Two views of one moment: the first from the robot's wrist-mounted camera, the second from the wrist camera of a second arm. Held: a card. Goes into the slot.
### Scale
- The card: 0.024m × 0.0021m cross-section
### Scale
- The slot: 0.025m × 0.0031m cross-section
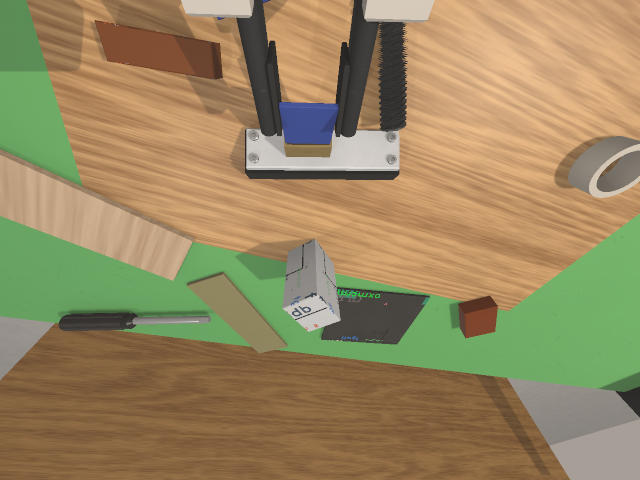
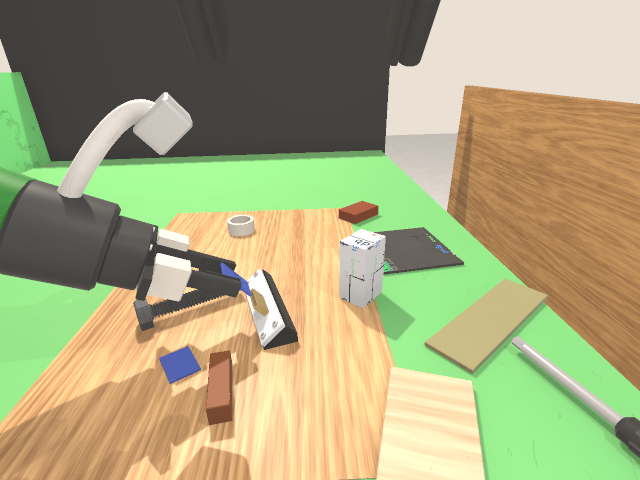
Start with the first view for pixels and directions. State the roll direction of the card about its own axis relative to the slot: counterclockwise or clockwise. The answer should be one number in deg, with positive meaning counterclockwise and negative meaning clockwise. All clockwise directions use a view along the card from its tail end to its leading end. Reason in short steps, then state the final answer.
Across its leading end, its midline runs from [285, 141] to [330, 142]
Matched to the slot, that would run from [285, 141] to [330, 142]
So it's rolled about 0°
=> 0
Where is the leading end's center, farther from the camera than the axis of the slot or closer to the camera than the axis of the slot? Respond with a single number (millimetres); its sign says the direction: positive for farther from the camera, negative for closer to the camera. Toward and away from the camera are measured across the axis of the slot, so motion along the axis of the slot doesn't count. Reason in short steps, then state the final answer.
The first view: leading end at [307, 141], slot at [308, 142]
The second view: leading end at [248, 289], slot at [253, 298]
Let g be the gap along the axis, d the offset away from the first view's camera, and s the offset to the right in the first view
s ≈ -0.1 mm
In the first view it looks 0.2 mm out along the axis: 0.43 g + 0.9 d = 0.2
In the second view it looks 7.9 mm out along the axis: 0.87 g + 0.16 d + 0.46 s = 7.9
Solving: g = 10.0 mm, d = -4.5 mm
=> -4.5
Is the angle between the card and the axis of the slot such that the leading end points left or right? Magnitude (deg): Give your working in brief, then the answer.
Leading end at [307, 141]
30 mm back along its center line: [309, 108]
If it were straight, that would be at [307, 107]
The difference has a component of 1.6 px right
At about 2.44 px/mm, that's 1.6 / 2.44 = 0.7 mm
Its tail end leans asin(0.7 / 30) = 1° that way, so its leading end points left
=> left, 1°
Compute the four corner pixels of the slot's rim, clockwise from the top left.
[286, 139], [329, 139], [329, 145], [286, 144]
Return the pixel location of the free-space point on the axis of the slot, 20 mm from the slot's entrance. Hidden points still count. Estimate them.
[307, 123]
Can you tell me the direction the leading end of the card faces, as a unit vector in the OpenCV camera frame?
[-0.05, 0.00, 1.00]
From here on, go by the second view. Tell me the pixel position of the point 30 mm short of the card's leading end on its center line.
[223, 270]
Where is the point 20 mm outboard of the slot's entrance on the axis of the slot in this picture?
[237, 286]
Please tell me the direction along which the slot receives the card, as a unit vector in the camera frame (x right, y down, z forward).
[0.62, 0.59, 0.52]
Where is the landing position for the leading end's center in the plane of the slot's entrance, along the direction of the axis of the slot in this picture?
[256, 294]
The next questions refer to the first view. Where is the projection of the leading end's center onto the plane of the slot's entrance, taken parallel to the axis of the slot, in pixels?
[307, 149]
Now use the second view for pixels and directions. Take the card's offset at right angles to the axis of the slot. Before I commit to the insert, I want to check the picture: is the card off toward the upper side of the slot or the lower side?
It's off toward the upper side in the picture.
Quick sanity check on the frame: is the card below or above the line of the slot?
Above
